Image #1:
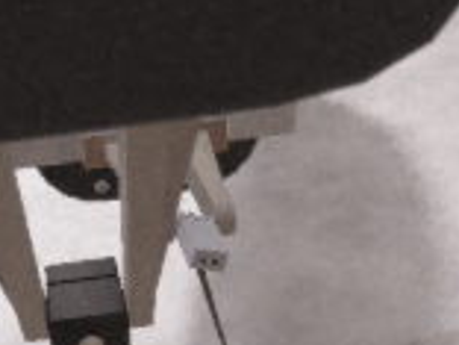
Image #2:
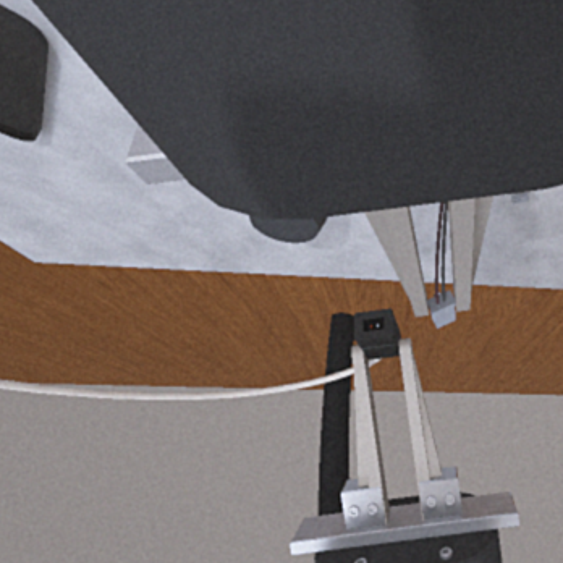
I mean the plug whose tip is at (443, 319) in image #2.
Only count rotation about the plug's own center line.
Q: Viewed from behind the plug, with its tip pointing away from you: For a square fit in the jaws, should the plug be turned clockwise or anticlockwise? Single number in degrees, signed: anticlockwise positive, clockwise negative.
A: -18
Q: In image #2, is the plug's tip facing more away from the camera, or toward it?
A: away
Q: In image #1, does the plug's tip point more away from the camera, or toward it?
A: toward
